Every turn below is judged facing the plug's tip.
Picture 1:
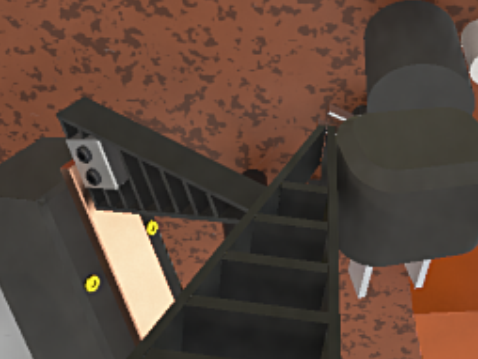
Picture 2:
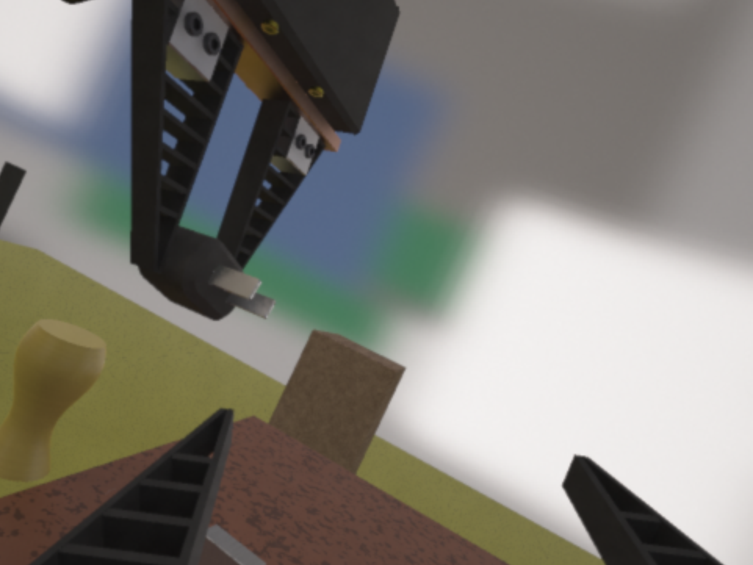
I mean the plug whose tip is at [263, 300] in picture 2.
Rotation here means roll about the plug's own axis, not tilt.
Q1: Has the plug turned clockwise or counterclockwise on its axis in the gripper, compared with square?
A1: clockwise
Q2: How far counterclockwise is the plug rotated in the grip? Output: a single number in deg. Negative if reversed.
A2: -18
